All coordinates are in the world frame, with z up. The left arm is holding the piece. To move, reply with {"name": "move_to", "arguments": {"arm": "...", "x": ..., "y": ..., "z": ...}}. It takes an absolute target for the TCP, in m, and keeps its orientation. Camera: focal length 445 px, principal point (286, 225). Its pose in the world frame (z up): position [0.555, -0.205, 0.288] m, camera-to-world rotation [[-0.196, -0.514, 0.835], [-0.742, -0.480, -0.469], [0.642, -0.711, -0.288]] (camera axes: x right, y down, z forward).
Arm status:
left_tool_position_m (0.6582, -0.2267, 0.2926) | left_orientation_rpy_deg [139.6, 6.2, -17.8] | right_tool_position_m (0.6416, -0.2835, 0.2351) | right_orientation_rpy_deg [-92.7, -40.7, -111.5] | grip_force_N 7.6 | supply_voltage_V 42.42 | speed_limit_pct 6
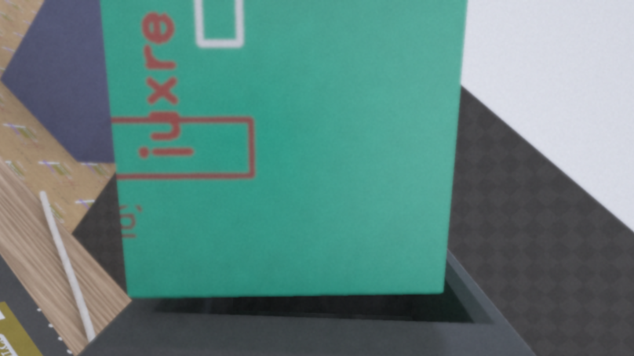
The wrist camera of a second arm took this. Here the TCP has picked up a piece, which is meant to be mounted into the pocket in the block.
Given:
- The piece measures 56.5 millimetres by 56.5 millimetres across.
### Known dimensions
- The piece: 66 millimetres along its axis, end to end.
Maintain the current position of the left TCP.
{"name": "move_to", "arguments": {"arm": "left", "x": 0.6582, "y": -0.2267, "z": 0.2926}}
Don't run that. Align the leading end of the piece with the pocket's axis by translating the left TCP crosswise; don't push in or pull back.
{"name": "move_to", "arguments": {"arm": "left", "x": 0.6581, "y": -0.2340, "z": 0.2983}}
